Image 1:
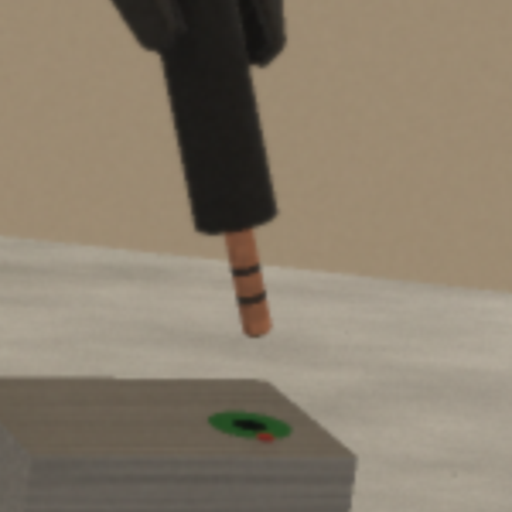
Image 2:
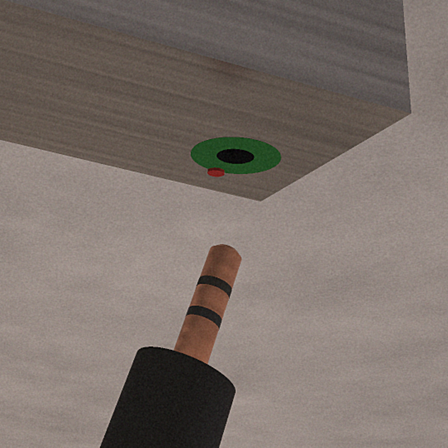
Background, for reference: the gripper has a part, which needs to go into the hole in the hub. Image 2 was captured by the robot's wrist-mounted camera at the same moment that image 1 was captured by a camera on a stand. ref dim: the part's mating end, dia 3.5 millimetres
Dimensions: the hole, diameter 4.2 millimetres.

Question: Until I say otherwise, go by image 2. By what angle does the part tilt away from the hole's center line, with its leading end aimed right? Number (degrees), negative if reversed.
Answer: +14
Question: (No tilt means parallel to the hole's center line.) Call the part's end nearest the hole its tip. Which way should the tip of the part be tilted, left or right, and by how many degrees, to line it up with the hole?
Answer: Left, 14 degrees
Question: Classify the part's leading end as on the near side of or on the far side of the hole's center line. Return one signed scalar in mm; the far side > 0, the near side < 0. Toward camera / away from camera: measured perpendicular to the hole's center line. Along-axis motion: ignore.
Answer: -0.2
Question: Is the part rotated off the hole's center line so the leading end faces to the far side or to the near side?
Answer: Far side
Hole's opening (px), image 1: (249,425)
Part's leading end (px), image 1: (258,333)
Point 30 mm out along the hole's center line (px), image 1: (283,178)
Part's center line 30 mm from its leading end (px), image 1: (210,89)
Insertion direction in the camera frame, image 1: [-0.13, 0.99, 0.11]
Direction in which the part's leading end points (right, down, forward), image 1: [0.18, 0.97, 0.16]
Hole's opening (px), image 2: (235,156)
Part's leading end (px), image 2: (226,250)
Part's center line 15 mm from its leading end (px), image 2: (181,382)
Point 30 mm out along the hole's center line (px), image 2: (223,442)
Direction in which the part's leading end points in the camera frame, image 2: [0.39, -0.75, 0.53]
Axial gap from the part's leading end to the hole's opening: 11.2 mm
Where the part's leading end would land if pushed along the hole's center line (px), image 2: (231,155)
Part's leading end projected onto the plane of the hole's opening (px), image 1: (246,425)
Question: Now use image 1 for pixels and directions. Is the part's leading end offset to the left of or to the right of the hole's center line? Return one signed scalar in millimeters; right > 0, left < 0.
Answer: -0.5
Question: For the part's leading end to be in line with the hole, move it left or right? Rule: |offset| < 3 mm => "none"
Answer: none
